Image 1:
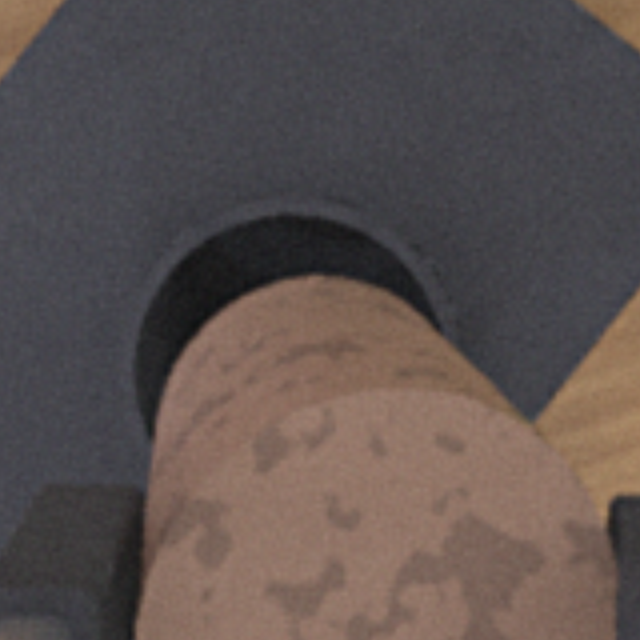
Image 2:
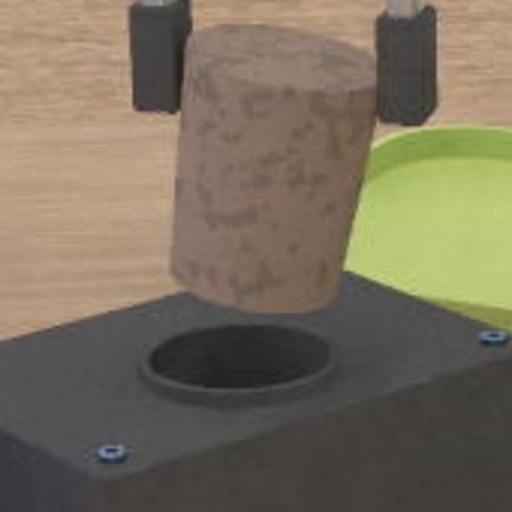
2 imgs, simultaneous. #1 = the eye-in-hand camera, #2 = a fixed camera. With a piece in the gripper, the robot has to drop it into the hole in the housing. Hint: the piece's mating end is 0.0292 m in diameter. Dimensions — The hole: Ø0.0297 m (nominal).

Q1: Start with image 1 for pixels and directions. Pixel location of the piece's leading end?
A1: (313, 431)

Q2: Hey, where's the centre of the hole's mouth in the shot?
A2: (290, 370)

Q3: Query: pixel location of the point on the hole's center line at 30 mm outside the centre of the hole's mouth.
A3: (259, 494)

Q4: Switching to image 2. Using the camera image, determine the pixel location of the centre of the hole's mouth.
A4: (240, 356)

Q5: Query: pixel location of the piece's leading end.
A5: (253, 279)

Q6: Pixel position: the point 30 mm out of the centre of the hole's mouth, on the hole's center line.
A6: (232, 176)

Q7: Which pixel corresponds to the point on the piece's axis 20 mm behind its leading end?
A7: (271, 160)

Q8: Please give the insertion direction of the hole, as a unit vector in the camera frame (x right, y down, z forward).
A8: [0.01, 0.92, 0.40]

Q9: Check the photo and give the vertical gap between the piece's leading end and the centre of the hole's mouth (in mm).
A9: 13.5

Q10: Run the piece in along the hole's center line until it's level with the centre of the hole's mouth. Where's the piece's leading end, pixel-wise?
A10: (257, 359)

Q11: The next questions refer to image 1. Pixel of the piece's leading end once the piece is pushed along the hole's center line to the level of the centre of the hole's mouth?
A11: (322, 381)

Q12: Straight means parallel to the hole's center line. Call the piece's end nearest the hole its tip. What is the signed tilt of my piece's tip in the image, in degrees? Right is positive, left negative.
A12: -10°

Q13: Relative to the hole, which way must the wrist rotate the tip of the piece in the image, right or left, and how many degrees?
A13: Right, 10 degrees

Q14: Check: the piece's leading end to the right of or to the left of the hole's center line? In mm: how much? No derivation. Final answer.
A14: 3.2 mm right
